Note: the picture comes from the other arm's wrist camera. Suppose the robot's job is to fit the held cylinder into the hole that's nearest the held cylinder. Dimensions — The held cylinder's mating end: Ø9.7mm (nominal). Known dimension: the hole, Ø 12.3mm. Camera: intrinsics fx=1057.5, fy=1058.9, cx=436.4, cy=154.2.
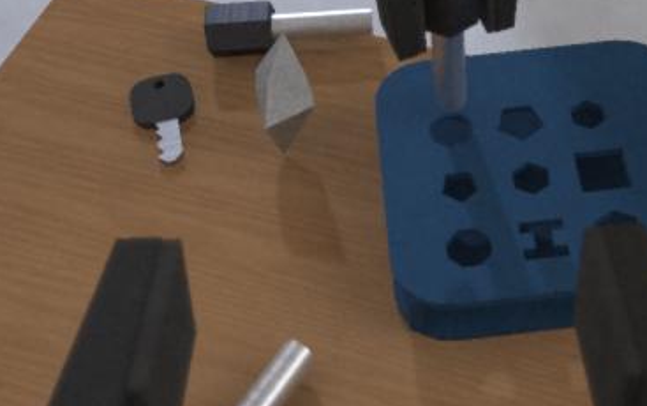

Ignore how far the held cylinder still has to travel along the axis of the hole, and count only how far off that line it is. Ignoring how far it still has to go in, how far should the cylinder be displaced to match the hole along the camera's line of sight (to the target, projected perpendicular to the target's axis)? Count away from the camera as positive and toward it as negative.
-6.4 mm
